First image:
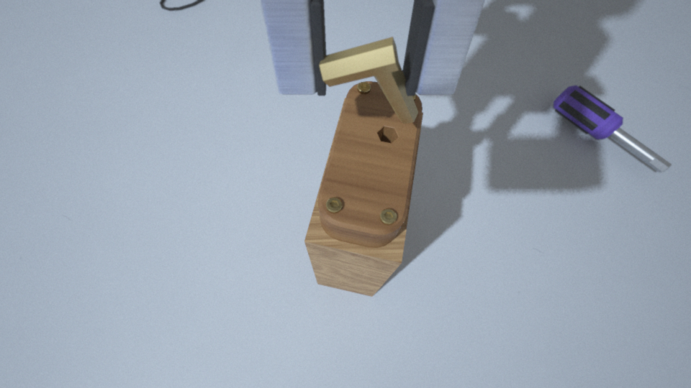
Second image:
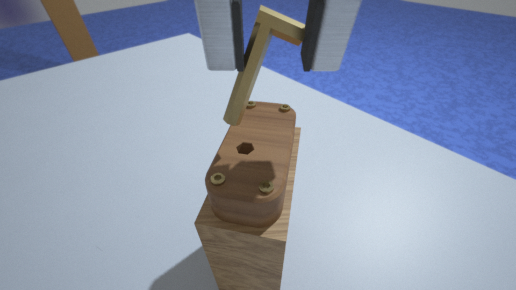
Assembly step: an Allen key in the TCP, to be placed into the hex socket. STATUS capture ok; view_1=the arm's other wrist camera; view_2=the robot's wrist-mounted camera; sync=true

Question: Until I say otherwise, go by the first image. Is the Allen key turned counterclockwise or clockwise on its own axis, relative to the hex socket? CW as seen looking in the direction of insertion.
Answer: Counterclockwise
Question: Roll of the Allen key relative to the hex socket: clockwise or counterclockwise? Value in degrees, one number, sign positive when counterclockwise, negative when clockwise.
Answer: 13
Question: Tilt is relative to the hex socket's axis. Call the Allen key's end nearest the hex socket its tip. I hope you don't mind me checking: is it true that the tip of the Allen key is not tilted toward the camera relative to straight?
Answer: Yes
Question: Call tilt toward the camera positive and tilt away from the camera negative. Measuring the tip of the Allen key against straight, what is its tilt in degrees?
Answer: -24°
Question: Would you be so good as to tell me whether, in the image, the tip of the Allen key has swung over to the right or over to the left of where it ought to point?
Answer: It has swung 16° over to the right.
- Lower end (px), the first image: [407, 114]
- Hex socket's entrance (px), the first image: [387, 134]
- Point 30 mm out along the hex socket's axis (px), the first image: [406, 62]
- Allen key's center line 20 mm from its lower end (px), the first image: [394, 86]
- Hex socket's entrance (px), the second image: [244, 148]
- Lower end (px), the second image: [231, 122]
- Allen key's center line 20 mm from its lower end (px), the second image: [250, 66]
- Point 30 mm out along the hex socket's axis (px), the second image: [239, 72]
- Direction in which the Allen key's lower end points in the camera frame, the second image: [-0.35, 0.86, 0.37]
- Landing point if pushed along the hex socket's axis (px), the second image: [233, 146]
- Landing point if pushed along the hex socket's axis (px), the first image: [400, 136]
